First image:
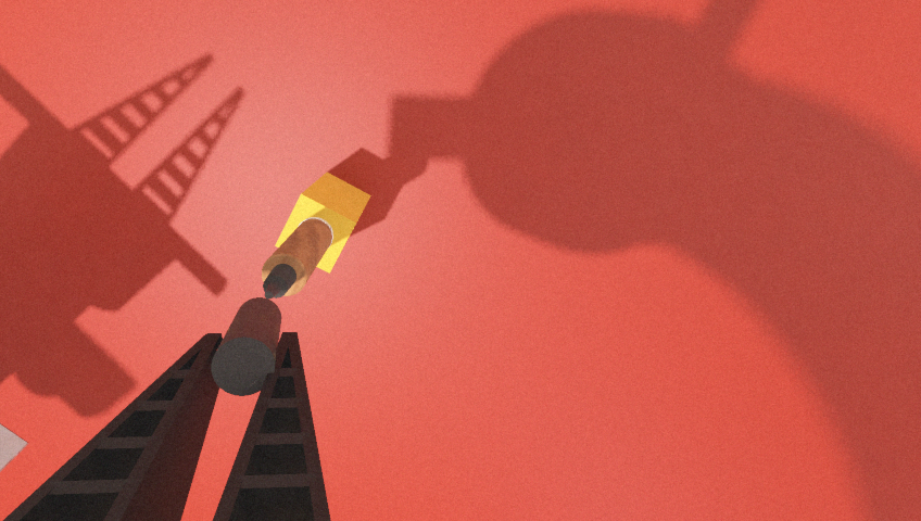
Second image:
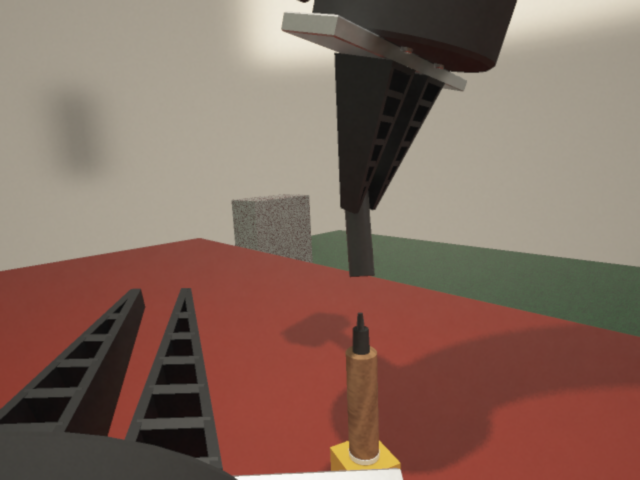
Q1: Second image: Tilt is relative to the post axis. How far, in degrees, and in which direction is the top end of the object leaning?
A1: 2.7° to the left
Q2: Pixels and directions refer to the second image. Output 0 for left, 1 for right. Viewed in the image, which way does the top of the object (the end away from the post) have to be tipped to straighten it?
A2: 1
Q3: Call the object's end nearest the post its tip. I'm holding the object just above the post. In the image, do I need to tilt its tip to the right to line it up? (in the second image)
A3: No
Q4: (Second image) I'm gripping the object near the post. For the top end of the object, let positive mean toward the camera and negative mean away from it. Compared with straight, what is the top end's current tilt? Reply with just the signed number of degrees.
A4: -16.2
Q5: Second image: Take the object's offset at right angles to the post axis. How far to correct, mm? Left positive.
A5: 1.4 mm
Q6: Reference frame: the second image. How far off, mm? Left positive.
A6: -1.4 mm
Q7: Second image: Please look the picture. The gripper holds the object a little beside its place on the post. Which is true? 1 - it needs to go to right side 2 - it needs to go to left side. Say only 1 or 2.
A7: 2
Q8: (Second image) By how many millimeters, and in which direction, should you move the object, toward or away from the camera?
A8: 1.5 mm toward the camera
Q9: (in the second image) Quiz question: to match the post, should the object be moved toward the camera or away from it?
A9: Toward it
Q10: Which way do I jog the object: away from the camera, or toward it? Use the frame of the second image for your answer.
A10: toward
